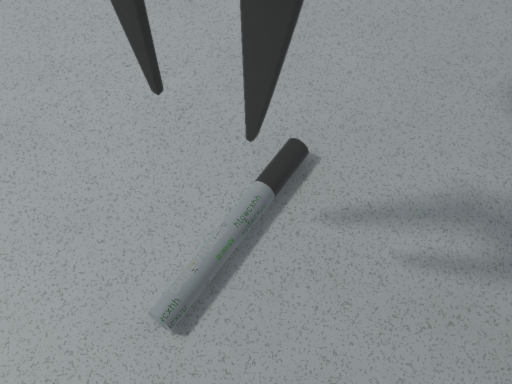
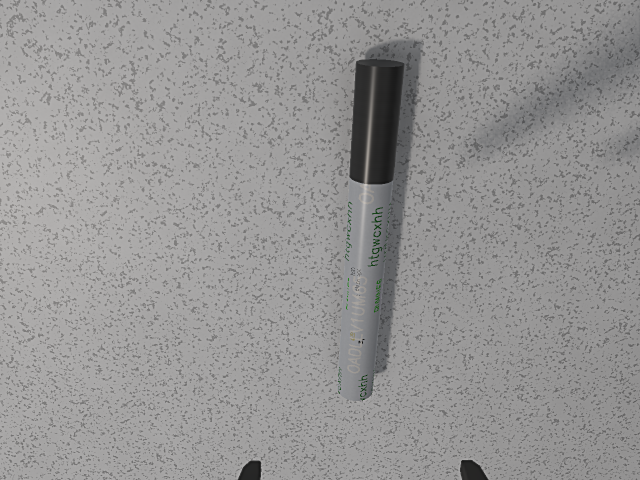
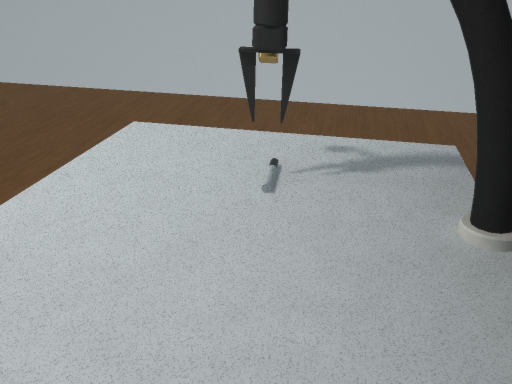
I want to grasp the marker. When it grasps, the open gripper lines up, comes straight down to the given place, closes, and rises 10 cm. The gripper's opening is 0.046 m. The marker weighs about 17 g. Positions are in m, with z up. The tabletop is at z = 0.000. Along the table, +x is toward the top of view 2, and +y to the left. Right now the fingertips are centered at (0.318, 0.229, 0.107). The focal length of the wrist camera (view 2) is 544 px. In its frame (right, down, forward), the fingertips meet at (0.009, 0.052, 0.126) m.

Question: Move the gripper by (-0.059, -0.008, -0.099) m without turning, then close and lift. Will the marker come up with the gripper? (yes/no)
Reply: yes
